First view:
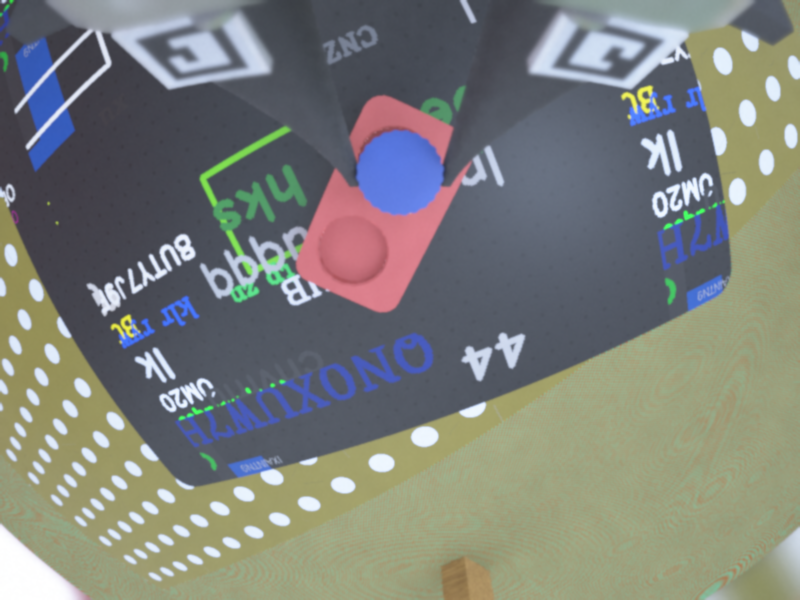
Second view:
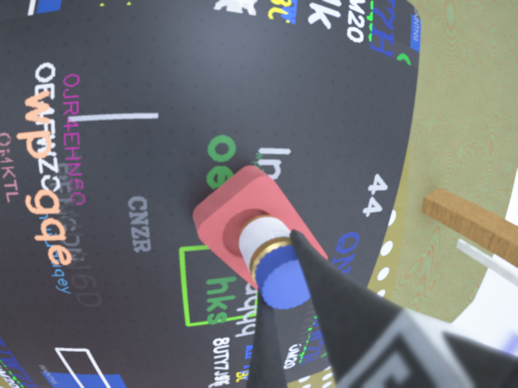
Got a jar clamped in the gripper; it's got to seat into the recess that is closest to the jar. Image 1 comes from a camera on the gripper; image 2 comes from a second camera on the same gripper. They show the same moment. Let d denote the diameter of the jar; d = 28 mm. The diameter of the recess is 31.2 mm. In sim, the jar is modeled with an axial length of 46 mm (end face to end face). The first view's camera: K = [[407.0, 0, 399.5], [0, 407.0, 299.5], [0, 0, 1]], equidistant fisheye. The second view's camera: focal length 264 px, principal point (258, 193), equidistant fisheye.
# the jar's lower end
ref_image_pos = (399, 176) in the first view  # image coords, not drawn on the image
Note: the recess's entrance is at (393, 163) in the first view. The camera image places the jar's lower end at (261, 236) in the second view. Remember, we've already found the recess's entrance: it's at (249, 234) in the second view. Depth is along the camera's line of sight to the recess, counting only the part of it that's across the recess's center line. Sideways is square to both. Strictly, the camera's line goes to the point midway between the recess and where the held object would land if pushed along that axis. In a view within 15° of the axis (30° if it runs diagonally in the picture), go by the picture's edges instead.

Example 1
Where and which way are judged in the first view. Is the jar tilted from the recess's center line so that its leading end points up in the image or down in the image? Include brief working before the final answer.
Leading end at (399, 176)
30 mm back along its center line: (400, 174)
If it were straight, that would be at (399, 182)
The difference has a component of 8.2 px up in the image
At about 2.87 px/mm, that's 8.2 / 2.87 = 2.9 mm
Its rear end leans asin(2.9 / 30) = 6° that way, so its leading end points down in the image
Final answer: down
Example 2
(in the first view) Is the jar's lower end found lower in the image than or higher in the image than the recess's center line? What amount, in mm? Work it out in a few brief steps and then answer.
Leading end at (399, 176), recess at (393, 163)
Gap along the axis ≈ 3.5 mm
Pushed straight in, it lands at (399, 175)
Its miss has a component of 12.0 px down in the image
Scale that way ≈ 2.32 px/mm
Offset = 12.0 / 2.32 = 5.2 mm
Final answer: lower, 5.2 mm
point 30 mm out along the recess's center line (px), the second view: (270, 264)
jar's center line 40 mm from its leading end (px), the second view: (287, 277)
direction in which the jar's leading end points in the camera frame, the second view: [-0.27, -0.31, 0.91]
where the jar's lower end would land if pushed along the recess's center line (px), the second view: (259, 233)
